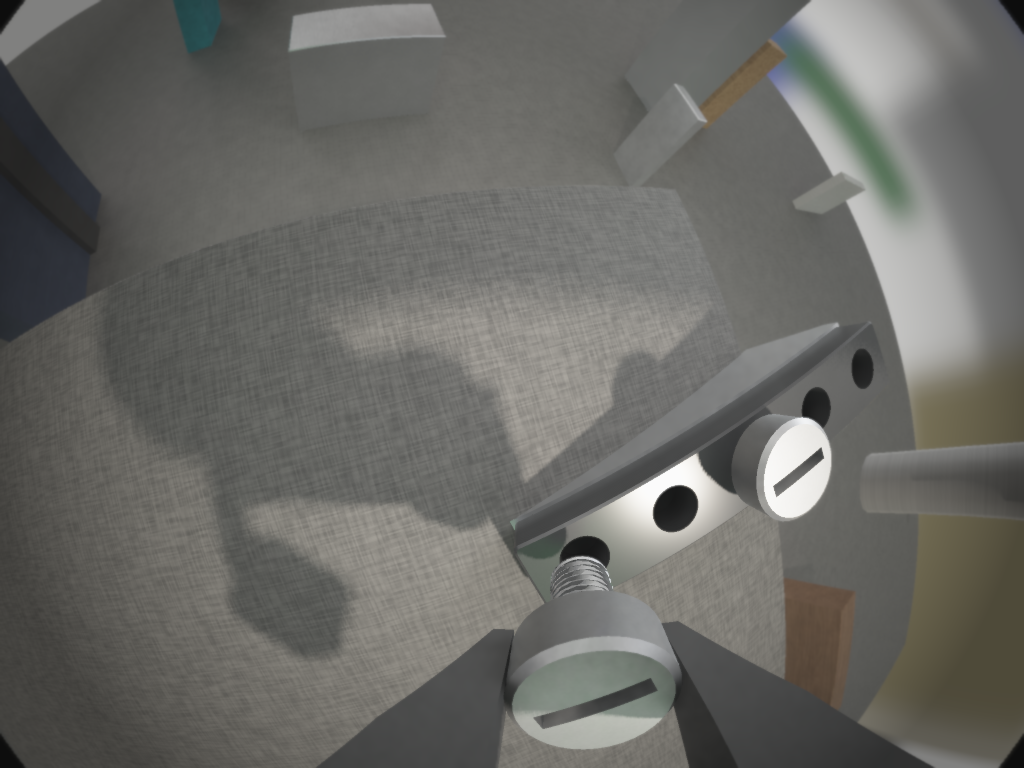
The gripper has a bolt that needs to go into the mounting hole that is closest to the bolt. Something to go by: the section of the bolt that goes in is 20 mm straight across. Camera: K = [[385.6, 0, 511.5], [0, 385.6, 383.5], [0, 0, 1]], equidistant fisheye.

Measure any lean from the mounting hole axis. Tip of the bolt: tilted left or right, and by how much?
Right by 4°

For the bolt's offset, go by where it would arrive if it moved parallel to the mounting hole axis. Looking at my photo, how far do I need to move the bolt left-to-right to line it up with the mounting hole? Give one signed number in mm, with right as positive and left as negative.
+4.2 mm

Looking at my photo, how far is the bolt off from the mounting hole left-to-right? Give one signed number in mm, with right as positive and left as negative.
-4.2 mm

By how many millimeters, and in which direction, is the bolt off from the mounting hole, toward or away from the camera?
5.8 mm toward the camera
